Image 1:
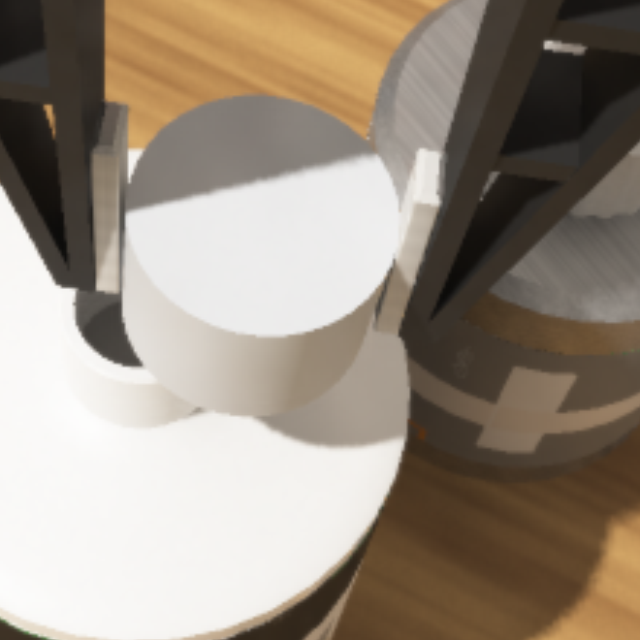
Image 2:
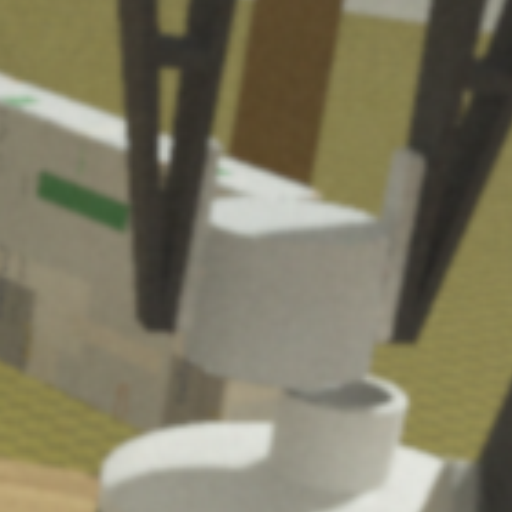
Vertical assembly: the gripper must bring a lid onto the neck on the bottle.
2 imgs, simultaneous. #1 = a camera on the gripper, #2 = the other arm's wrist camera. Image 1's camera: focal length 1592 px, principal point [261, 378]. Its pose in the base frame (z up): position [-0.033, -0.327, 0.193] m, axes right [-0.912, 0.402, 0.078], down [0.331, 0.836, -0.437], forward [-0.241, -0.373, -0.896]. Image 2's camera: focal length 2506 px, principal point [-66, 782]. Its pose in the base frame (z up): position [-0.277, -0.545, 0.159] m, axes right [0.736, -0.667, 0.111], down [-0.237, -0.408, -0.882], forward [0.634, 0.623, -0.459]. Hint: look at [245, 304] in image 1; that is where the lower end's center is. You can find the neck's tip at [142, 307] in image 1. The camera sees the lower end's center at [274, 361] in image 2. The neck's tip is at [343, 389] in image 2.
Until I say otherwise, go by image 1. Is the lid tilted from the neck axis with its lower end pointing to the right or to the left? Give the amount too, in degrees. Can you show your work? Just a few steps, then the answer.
Lower end at [245, 304]
10 mm back along its center line: [256, 246]
If it were straight, that would be at [254, 242]
The difference has a component of 2.9 px to the right
At about 13.0 px/mm, that's 2.9 / 13.0 = 0.2 mm
Its top leans asin(0.2 / 10) = 1° that way, so its lower end points to the left
=> 1° left

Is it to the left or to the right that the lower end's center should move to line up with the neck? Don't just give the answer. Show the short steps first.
Lower end at [245, 304], neck at [142, 307]
Gap along the axis ≈ 2.9 mm
Pushed straight on, it lands at [242, 321]
Its miss has a component of 101.5 px to the right
Scale that way ≈ 11.9 px/mm
Offset = 101.5 / 11.9 = 8.5 mm
=> Left

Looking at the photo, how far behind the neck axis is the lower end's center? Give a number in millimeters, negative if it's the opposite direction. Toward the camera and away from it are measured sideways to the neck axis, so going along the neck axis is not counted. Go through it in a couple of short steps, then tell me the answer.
Image 1: lower end at [245, 304], neck at [142, 307]
Image 2: lower end at [274, 361], neck at [343, 389]
Let g be the gap along the axis, d the offset away from image 1's camera, and s the offset to the right in image 1
s ≈ 8.5 mm
In image 1 it looks 0.4 mm out along the axis: 0.48 g + 0.88 d - 0.06 s = 0.4
In image 2 it looks 1.8 mm out along the axis: 0.96 g - 0.26 d - 0.13 s = 1.8
Solving: g = 2.9 mm, d = -0.5 mm
=> -0.5

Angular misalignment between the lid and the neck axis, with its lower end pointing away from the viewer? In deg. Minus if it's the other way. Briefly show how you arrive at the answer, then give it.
Lower end at [245, 304]
10 mm back along its center line: [256, 246]
If it were straight, that would be at [254, 242]
The difference has a component of 4.1 px toward the viewer
At about 11.19 px/mm, that's 4.1 / 11.19 = 0.4 mm
Its top leans asin(0.4 / 10) = 2° that way, so its lower end points away from the viewer
=> 2
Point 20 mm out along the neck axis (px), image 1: [145, 176]
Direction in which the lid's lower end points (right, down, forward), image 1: [-0.10, 0.40, 0.91]
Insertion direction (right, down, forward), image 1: [-0.08, 0.44, 0.90]
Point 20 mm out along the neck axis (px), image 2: [378, 210]
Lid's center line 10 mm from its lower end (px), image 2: [287, 270]
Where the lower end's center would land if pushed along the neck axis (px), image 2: [270, 386]

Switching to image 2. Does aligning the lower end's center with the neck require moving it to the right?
Yes
